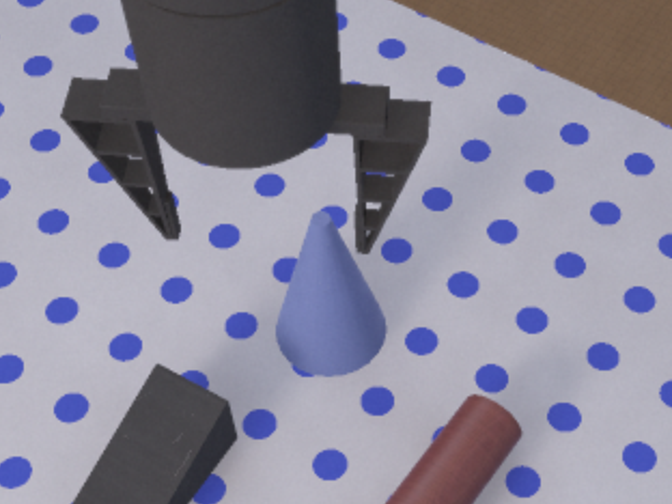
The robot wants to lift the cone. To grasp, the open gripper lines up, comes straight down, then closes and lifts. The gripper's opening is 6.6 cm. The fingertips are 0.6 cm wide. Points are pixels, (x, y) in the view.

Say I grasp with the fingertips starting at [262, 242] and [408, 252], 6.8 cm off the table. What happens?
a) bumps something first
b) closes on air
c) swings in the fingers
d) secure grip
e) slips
d
